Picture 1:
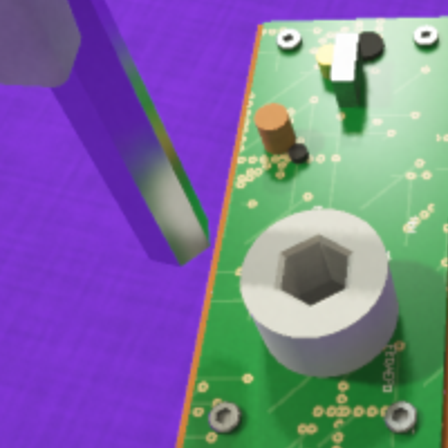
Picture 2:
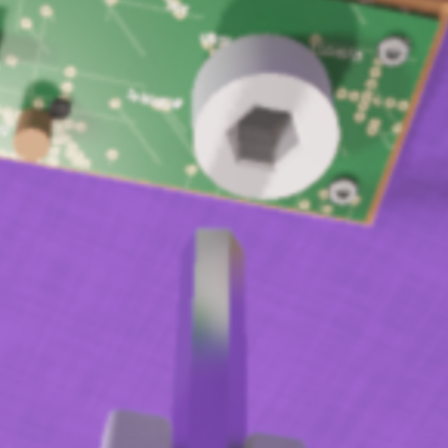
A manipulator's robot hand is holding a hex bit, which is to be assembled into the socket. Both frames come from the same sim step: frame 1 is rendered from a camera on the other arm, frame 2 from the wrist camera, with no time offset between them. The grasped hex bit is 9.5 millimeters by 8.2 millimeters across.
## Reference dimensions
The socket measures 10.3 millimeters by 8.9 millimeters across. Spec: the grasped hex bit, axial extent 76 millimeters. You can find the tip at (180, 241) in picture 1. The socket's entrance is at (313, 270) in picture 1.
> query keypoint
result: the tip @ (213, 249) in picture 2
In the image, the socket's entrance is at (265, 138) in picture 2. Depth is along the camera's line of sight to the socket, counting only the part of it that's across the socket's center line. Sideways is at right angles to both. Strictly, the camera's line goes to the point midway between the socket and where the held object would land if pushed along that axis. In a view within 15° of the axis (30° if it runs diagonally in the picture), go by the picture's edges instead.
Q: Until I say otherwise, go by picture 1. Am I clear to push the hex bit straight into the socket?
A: No. Swing the hex bit's rear end 2° toward the camera, pivoting on its tip. Turn it 14° clockwise, as seen from its rear end. Move the hex bit 15 mm right and 12 mm toward the camera. Then guide it straight in.
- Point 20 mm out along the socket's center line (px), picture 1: (282, 186)
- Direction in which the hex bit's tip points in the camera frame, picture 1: [0.07, 0.60, 0.80]
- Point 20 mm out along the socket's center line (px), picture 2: (274, 215)
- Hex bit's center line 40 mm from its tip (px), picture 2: (208, 429)
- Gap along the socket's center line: 3 mm
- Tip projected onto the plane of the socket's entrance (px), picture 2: (213, 239)
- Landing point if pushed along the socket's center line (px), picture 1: (186, 252)
